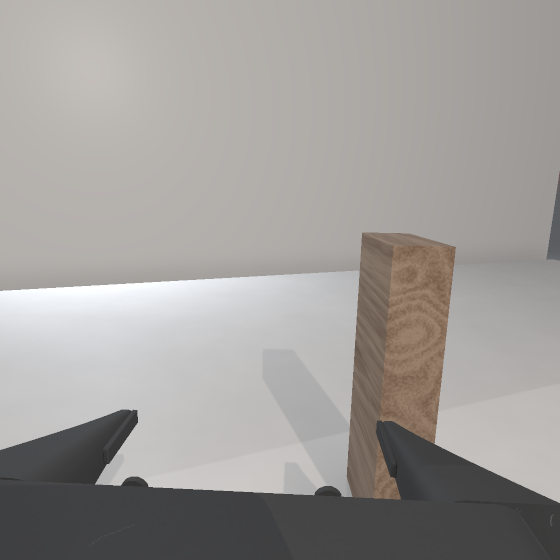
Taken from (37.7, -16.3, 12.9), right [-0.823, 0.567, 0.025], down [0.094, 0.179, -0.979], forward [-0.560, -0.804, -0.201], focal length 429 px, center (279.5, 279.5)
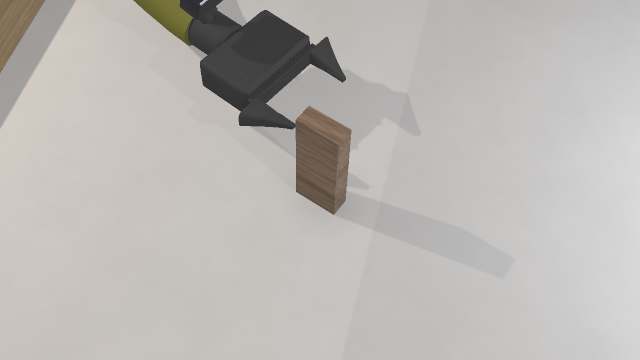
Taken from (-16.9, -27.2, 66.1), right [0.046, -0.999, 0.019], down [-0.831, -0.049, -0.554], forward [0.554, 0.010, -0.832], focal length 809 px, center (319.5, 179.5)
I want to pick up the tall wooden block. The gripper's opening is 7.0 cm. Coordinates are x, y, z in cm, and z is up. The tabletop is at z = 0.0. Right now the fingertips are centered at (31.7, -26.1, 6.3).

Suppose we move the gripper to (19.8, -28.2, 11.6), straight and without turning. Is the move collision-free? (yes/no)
no
